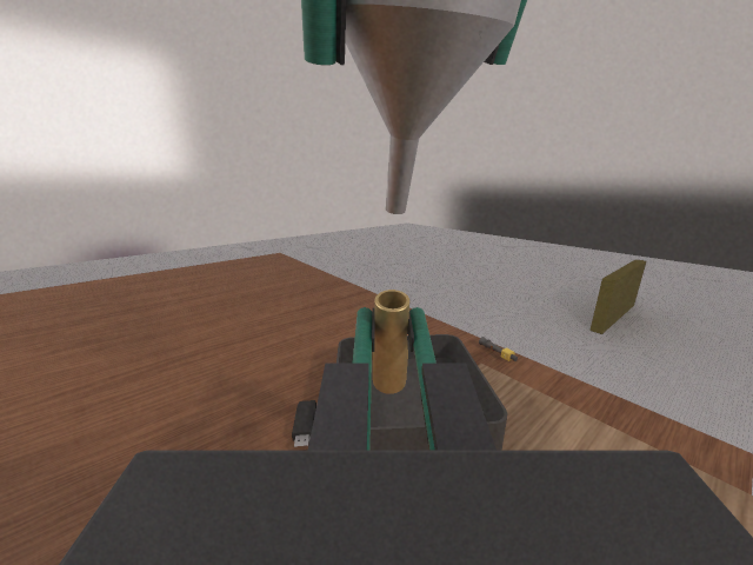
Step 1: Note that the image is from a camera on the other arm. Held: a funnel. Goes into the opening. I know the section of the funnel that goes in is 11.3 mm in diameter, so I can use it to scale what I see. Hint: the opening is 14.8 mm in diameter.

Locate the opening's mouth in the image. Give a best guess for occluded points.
(392, 299)
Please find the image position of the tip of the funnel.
(395, 210)
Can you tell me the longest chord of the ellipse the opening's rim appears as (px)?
28 px
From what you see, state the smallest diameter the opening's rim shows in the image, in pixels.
17 px
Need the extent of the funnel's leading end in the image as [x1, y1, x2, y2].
[385, 205, 405, 214]
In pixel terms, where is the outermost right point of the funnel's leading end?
(405, 211)
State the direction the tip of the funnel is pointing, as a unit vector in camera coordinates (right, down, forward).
[-0.08, 0.80, 0.60]
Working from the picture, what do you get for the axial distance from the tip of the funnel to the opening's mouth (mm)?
47 mm
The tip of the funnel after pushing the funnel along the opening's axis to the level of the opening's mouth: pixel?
(392, 294)
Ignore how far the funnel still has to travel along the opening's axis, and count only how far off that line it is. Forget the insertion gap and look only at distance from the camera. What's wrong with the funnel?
Too far from the camera.
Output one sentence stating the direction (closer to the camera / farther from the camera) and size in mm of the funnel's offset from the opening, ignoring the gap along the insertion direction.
The funnel is 5 mm farther from the camera.
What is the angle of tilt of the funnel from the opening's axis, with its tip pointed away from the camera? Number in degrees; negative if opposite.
1
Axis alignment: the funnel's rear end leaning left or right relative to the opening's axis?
right
